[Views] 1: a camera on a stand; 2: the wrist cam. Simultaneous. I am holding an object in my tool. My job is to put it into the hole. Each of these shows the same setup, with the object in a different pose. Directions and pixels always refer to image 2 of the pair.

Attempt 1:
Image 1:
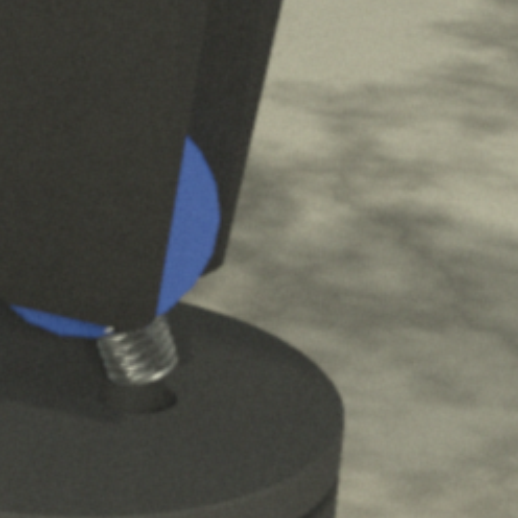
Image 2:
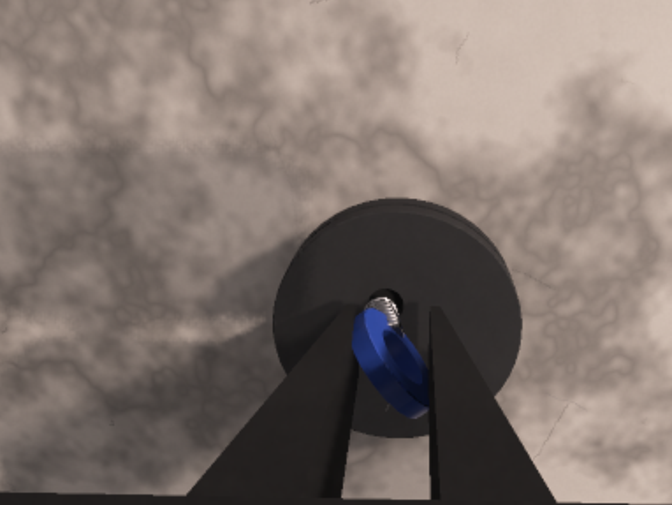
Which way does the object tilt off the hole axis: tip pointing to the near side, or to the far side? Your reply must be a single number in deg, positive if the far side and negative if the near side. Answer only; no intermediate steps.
-14
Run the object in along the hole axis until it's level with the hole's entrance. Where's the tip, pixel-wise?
[380, 305]
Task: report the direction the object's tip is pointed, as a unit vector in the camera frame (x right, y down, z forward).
[-0.20, -0.66, 0.73]

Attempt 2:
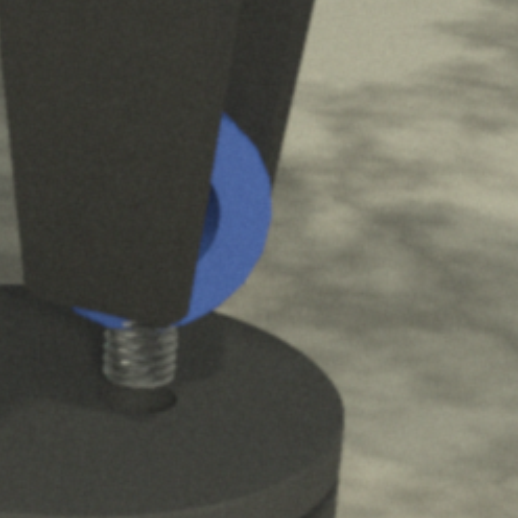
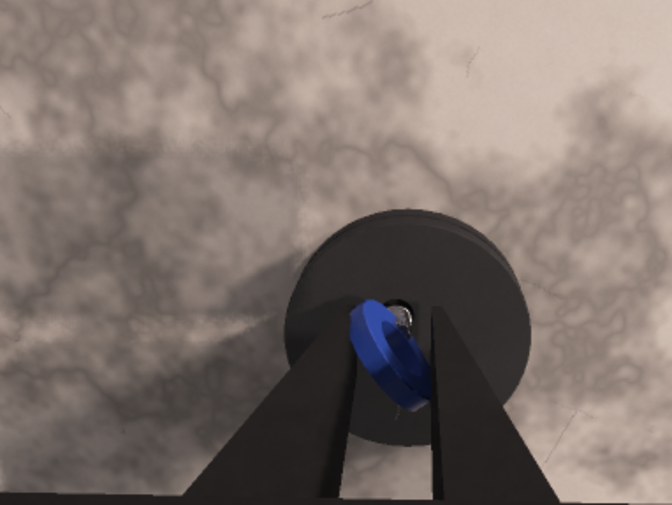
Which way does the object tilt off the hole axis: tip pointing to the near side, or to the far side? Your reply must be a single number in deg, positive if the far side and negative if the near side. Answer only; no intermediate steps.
0
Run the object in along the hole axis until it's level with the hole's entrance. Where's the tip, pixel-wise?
[396, 315]
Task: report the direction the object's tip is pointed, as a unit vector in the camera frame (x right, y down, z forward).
[0.02, -0.45, 0.89]

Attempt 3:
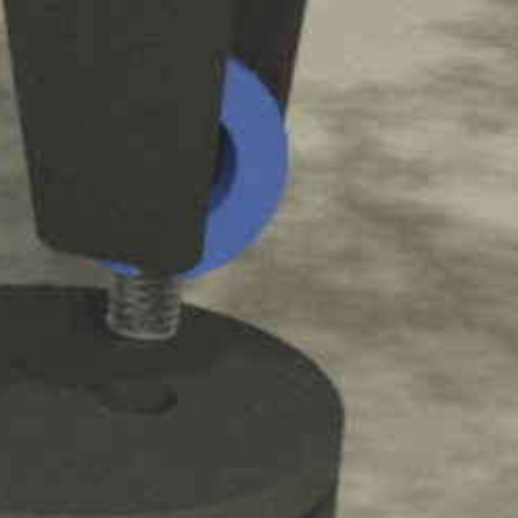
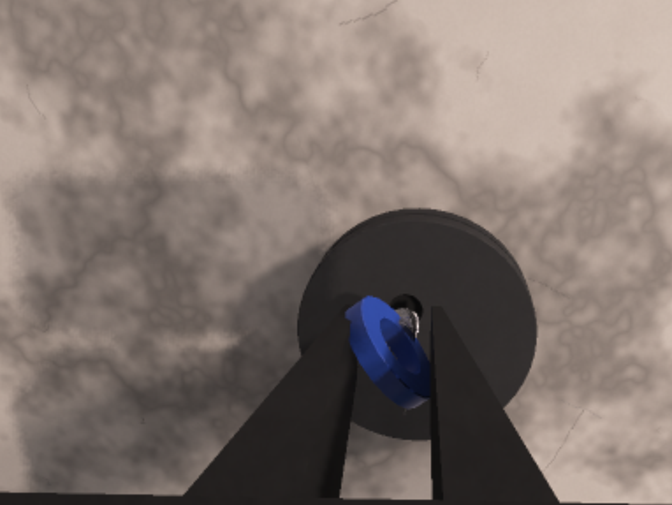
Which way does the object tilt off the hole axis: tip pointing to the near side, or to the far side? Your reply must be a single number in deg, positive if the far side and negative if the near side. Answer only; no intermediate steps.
2
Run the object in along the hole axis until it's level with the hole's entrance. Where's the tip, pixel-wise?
[405, 310]
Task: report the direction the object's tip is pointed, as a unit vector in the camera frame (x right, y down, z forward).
[0.14, -0.37, 0.92]
